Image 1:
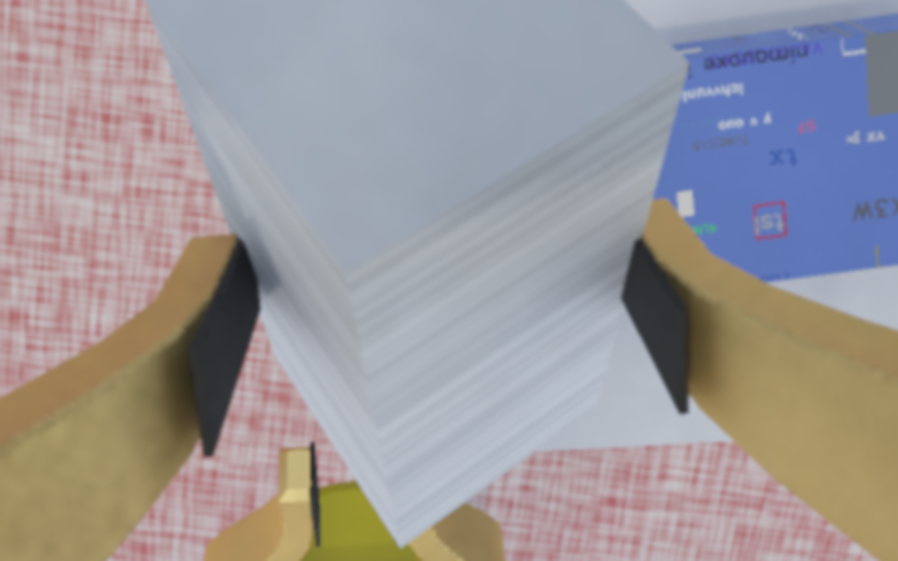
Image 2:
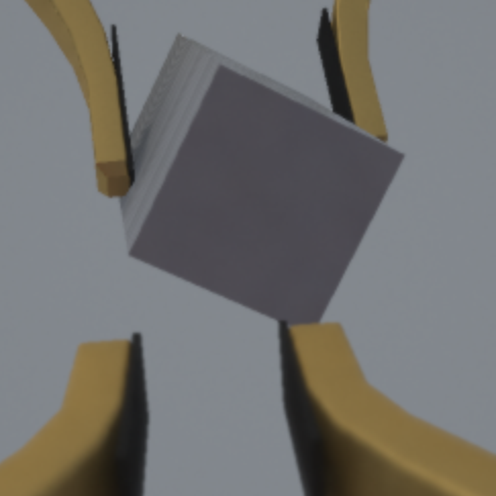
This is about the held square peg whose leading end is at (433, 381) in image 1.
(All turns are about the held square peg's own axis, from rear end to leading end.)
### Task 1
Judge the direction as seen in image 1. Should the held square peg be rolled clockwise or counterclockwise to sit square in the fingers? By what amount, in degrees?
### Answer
clockwise, 30°
